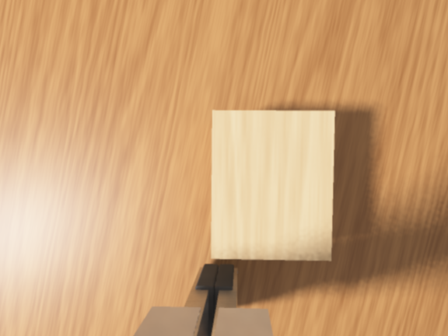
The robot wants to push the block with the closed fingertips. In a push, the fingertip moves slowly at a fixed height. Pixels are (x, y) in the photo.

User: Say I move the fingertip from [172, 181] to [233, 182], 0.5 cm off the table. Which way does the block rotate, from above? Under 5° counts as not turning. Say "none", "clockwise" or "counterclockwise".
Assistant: none
